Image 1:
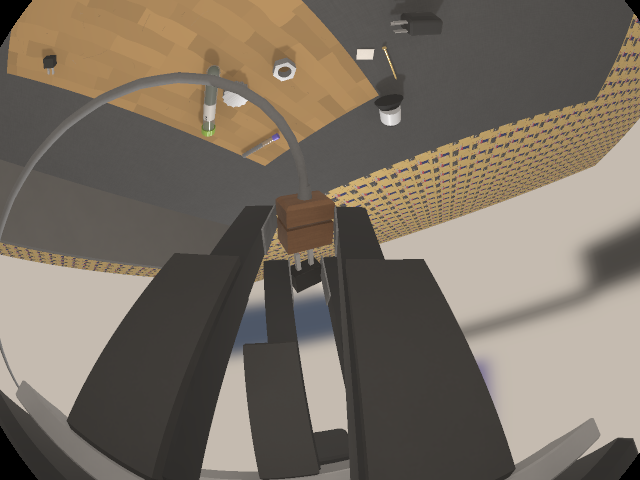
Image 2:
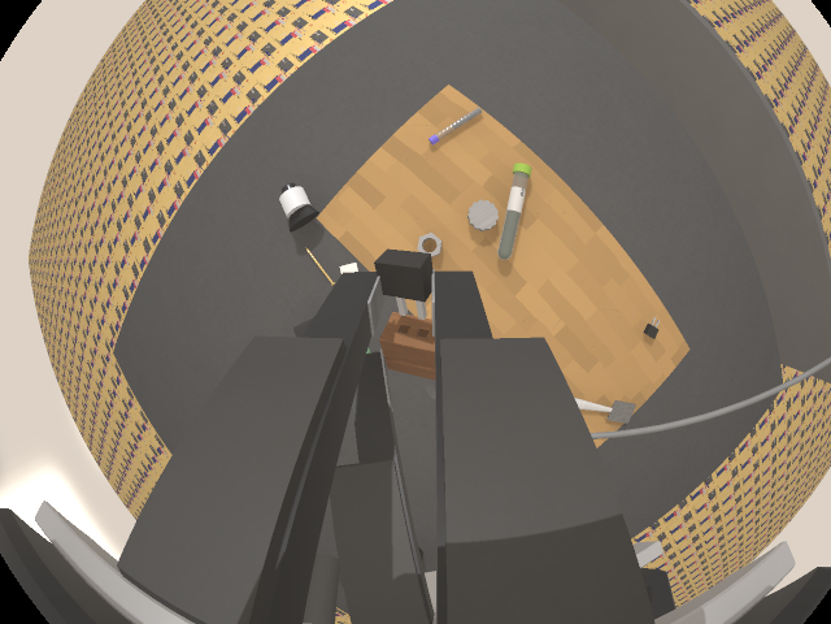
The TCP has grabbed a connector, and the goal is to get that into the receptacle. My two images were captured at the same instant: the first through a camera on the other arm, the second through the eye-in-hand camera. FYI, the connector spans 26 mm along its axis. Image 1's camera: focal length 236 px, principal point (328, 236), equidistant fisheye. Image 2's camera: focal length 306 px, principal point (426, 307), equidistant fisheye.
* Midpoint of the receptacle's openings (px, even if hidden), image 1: (304, 241)
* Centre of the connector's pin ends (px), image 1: (303, 250)
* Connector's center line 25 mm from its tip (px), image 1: (306, 281)
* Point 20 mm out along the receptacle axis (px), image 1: (305, 272)
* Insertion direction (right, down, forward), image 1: [0.05, -0.85, -0.52]
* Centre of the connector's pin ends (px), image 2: (413, 315)
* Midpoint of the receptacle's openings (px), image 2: (413, 330)
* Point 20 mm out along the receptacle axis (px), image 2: (408, 294)
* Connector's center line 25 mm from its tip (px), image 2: (402, 259)
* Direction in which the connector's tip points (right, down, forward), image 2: [0.12, 0.76, 0.64]
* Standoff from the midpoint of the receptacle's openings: 0.7 cm
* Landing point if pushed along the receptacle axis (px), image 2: (414, 326)
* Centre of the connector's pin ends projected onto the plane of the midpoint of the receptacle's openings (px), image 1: (303, 239)
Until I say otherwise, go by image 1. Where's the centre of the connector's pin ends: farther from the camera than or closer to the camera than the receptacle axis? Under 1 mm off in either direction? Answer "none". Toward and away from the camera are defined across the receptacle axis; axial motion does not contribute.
Farther
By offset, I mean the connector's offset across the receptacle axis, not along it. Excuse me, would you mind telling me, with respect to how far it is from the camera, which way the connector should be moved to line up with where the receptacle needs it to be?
Nearer the camera
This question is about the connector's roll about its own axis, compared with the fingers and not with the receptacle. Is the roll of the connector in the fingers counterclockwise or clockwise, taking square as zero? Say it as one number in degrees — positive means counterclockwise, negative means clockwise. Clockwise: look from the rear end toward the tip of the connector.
-22
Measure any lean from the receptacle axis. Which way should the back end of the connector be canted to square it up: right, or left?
It should be canted left.
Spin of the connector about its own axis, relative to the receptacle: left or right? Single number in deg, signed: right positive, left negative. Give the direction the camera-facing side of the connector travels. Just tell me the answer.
5
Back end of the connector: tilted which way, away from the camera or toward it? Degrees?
Away from the camera, 7°
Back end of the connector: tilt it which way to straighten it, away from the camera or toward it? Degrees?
Toward the camera, 7°
